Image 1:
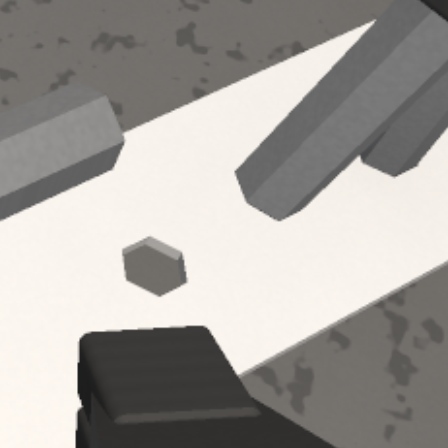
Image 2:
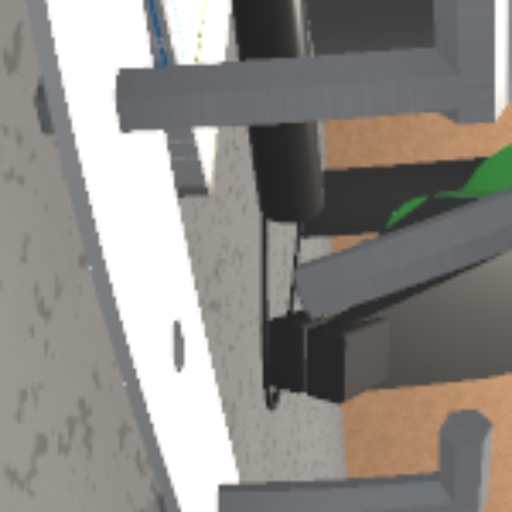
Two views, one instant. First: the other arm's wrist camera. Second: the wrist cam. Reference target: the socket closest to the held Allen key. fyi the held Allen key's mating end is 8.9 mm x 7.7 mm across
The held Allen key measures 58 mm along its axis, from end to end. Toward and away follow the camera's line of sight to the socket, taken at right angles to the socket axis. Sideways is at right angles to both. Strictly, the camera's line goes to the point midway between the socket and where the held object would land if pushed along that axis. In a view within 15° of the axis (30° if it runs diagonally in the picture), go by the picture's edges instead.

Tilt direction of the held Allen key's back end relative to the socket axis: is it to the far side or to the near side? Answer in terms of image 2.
near side
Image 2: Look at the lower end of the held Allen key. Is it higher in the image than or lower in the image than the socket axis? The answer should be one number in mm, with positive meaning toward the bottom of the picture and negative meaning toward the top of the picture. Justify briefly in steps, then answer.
Leading end at (301, 292), socket at (178, 346)
Gap along the axis ≈ 19.1 mm
Pushed straight in, it lands at (175, 297)
Its miss has a component of 48.6 px toward the top of the picture
Scale that way ≈ 6.54 px/mm
Offset = 48.6 / 6.54 = 7.4 mm
Answer: -7.4
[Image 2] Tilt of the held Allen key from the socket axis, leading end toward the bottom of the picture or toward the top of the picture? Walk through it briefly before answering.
Leading end at (301, 292)
30 mm back along its center line: (494, 224)
If it were straight, that would be at (503, 275)
The difference has a component of 50.3 px toward the top of the picture
At about 6.7 px/mm, that's 50.3 / 6.7 = 7.5 mm
Its back end leans asin(7.5 / 30) = 14° that way, so its leading end points toward the bottom of the picture
Answer: down
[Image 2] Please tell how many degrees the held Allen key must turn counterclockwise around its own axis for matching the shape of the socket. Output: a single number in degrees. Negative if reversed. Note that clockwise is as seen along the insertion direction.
-5
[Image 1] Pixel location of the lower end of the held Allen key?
(264, 193)
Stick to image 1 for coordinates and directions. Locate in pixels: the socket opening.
(154, 265)
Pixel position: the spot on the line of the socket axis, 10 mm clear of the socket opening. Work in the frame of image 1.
(177, 224)
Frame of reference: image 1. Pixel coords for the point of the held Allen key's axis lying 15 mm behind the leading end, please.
(350, 107)
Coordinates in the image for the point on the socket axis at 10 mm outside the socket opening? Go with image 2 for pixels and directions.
(244, 344)
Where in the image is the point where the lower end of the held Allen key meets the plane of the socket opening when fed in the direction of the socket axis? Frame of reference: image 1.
(211, 275)
